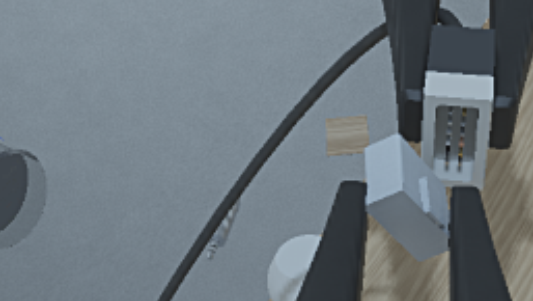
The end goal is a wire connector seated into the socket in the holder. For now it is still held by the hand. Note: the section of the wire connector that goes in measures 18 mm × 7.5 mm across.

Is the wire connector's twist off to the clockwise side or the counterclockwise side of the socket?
counterclockwise

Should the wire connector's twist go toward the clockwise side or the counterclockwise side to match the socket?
clockwise

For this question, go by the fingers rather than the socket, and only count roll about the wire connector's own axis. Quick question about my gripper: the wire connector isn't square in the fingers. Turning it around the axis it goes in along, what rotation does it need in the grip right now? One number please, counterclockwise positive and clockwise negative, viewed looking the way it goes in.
-31.6°

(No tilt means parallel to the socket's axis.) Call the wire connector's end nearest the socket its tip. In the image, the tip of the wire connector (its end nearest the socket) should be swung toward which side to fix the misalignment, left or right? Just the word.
right

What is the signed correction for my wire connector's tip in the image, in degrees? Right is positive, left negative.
9.7°

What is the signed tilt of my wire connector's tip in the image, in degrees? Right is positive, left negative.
-9.7°

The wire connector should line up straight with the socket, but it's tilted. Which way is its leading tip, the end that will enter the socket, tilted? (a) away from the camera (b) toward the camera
b

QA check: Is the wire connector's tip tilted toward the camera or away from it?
The tip is tilted 4.9° toward the camera.

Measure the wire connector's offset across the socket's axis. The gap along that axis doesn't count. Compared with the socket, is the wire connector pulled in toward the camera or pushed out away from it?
Pushed out

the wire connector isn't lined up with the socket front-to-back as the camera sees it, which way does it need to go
forward, toward the camera

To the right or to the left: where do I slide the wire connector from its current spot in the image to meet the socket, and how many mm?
To the right, 8.6 mm
